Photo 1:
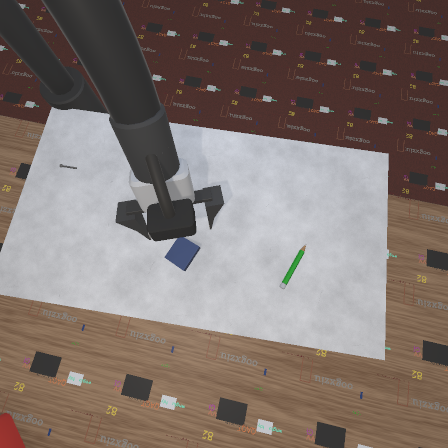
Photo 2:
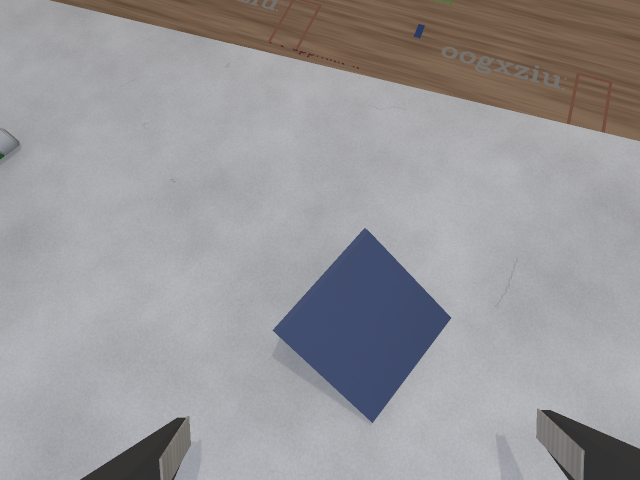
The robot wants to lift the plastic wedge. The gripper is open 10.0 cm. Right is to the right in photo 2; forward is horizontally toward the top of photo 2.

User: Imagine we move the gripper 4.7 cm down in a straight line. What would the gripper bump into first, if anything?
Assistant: The table
